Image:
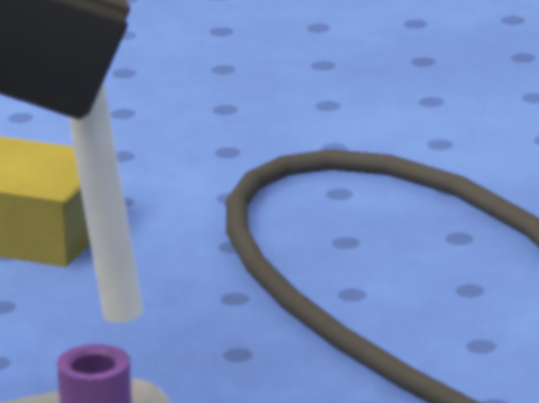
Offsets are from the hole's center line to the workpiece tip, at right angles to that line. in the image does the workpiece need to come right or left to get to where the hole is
left

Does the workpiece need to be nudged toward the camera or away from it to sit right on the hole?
Toward it

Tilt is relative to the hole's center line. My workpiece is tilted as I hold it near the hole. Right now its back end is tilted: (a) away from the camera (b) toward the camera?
a

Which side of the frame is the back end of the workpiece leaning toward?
Left
